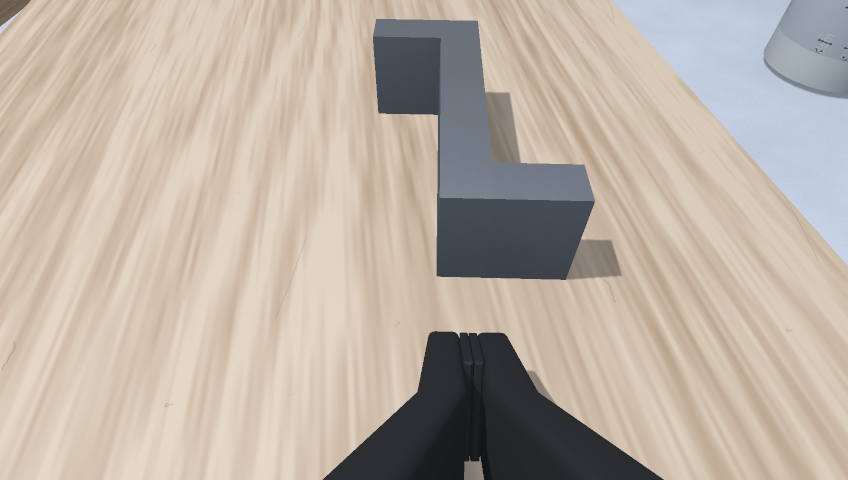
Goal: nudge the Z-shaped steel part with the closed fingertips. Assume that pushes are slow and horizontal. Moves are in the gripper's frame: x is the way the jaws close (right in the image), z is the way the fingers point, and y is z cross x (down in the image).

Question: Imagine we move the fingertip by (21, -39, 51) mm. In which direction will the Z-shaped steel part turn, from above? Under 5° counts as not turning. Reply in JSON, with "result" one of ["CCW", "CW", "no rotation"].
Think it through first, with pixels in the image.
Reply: The push goes from (466, 376) to (523, 197).
In the image, it goes mostly up.
The center of mass is at (459, 133). Projected to the push's height, it's at (458, 145).
The push's line passes right of the center of mass.
Pushing up, right of the center of mass, turns it counterclockwise.
Answer: {"result": "CCW"}

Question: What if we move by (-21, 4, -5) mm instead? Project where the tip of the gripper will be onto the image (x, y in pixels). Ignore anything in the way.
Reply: (378, 398)

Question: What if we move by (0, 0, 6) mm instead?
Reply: (464, 365)
